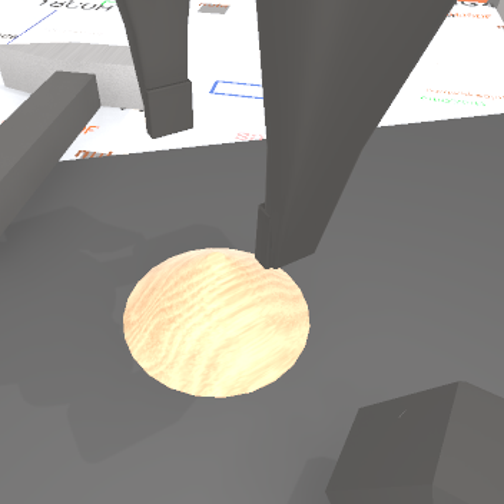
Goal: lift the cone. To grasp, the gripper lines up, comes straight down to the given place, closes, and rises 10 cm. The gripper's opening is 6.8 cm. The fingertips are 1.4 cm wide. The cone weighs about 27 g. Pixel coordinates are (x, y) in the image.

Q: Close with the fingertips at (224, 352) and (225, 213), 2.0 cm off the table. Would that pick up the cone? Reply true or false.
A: false
